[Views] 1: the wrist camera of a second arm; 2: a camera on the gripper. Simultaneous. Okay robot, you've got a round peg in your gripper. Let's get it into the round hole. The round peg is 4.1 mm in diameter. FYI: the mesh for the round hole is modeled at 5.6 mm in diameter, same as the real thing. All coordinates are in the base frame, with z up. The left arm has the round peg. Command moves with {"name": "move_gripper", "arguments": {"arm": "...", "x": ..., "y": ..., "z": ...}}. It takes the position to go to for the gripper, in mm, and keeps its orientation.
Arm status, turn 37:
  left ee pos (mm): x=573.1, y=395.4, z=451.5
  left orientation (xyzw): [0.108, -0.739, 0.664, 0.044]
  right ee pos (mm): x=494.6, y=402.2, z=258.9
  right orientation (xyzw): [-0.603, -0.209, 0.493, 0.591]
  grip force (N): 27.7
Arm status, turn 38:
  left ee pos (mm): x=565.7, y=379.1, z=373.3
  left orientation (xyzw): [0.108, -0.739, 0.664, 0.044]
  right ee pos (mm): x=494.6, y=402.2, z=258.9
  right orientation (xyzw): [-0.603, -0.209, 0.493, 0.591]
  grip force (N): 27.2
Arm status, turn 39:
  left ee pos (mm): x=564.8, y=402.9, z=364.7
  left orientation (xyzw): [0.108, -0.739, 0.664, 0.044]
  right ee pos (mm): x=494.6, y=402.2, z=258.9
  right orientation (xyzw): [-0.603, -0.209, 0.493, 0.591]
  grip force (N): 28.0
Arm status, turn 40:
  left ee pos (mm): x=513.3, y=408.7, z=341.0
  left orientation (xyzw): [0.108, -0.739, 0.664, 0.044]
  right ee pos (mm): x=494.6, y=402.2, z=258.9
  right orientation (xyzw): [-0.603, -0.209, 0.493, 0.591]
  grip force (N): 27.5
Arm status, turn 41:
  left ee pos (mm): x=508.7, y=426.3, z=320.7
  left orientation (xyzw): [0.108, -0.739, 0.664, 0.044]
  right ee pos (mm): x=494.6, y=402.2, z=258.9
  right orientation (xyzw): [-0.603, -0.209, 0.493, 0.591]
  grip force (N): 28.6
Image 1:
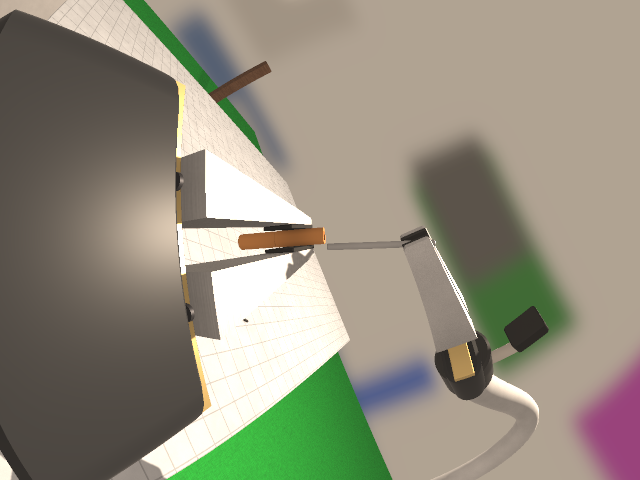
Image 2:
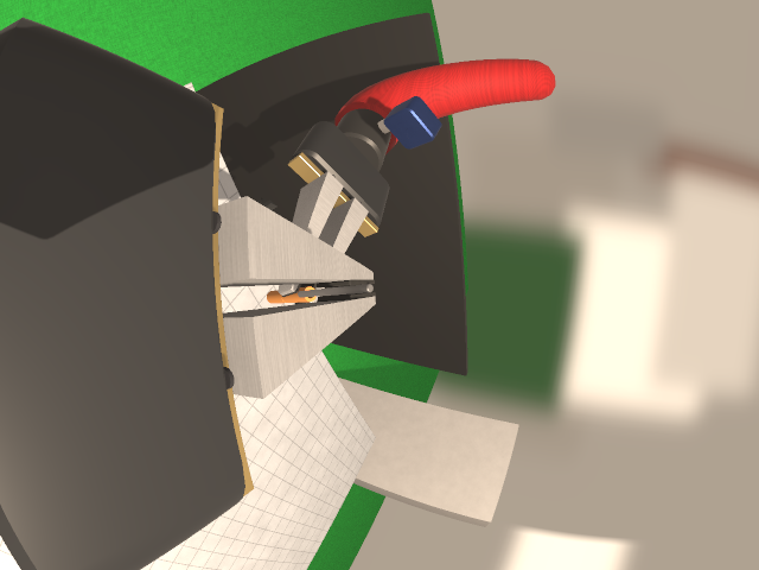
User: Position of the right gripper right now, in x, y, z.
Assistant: x=494.6, y=402.2, z=258.9
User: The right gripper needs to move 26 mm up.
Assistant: {"name": "move_gripper", "arguments": {"arm": "right", "x": 494.6, "y": 402.2, "z": 284.9}}
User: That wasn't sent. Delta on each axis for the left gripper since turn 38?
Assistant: x=-57.0, y=47.2, z=-52.6
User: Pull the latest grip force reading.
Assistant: 28.6 N
